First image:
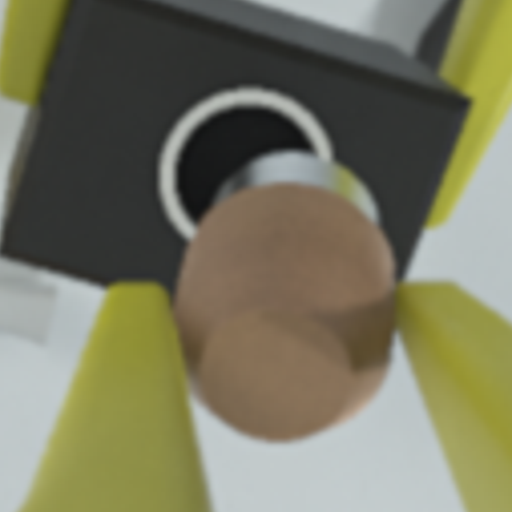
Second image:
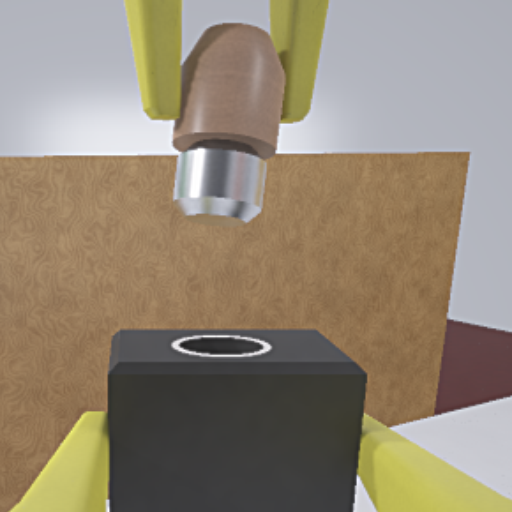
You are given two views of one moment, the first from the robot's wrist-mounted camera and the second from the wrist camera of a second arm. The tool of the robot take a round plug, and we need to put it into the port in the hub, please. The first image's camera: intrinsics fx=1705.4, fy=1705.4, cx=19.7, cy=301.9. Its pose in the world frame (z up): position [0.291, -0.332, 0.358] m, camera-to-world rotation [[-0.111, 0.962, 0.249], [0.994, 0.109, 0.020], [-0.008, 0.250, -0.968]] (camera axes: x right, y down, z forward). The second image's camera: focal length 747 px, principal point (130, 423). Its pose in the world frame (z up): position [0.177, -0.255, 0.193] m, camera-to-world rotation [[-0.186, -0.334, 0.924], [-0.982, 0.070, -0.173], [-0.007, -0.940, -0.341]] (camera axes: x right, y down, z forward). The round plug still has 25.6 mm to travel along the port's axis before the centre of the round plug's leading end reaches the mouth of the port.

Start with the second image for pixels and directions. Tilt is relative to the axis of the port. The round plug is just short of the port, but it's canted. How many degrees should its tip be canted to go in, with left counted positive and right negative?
-5°

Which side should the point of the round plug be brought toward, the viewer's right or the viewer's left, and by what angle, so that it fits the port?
The viewer's right, 5°

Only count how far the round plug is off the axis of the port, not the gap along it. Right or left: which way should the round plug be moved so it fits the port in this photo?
right

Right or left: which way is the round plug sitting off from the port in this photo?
left

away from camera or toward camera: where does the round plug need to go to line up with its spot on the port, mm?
away from camera, 1.2 mm

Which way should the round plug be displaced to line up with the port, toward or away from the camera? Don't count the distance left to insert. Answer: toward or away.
away

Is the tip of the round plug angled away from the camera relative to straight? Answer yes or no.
no

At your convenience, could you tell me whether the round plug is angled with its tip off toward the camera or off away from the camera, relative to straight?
Toward
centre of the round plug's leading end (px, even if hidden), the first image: (294, 221)
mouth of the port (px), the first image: (246, 175)
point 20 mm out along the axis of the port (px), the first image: (265, 212)
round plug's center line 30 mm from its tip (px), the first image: (278, 352)
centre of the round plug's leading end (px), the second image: (215, 220)
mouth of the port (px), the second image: (221, 345)
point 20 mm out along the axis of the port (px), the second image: (224, 248)
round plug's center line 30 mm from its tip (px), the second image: (233, 64)
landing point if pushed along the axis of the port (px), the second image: (210, 346)
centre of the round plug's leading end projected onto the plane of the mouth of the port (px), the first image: (266, 173)
